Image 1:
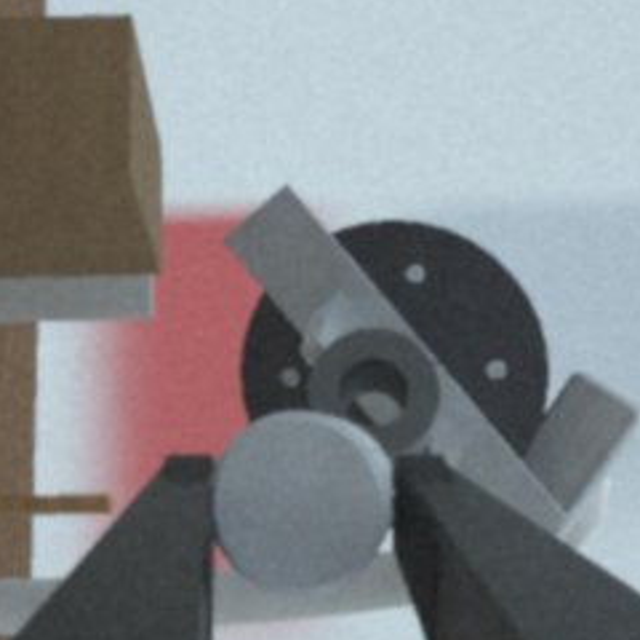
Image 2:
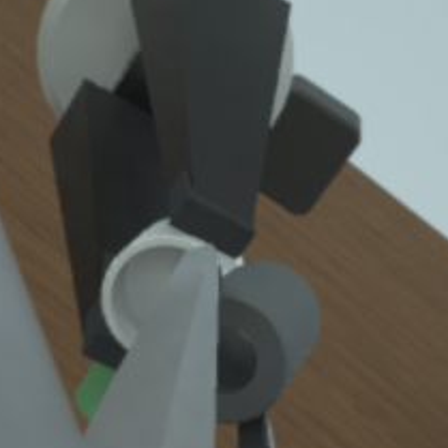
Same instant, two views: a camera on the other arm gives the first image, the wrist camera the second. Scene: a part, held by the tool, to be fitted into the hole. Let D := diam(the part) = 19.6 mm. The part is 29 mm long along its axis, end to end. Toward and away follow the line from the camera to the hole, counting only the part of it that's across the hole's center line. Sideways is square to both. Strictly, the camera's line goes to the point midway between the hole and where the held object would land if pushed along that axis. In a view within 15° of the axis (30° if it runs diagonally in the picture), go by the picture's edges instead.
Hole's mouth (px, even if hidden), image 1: (316, 495)
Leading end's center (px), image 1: (373, 391)
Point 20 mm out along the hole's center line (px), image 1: (329, 489)
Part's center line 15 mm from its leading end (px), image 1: (373, 408)
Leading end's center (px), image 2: (264, 317)
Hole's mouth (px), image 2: (166, 301)
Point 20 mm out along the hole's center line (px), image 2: (145, 331)
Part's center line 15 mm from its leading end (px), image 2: (243, 337)
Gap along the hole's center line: 2.4 mm
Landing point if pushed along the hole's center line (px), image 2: (264, 313)
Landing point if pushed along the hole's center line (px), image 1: (372, 390)
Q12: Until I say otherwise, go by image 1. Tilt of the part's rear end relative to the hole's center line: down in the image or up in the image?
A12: Down
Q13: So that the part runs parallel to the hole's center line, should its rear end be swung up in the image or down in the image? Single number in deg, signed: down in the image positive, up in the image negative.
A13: -8
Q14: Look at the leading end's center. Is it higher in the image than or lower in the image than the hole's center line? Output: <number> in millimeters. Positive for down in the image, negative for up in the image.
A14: -15.2
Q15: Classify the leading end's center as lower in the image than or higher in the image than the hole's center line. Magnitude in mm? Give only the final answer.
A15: 15.2 mm higher
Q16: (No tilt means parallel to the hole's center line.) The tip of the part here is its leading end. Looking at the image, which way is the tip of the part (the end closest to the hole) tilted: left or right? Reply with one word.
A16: right
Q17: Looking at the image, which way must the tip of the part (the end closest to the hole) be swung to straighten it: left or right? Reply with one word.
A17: left
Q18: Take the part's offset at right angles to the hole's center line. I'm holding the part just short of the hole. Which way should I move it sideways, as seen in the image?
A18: Left.
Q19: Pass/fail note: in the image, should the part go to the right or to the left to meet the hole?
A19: To the left
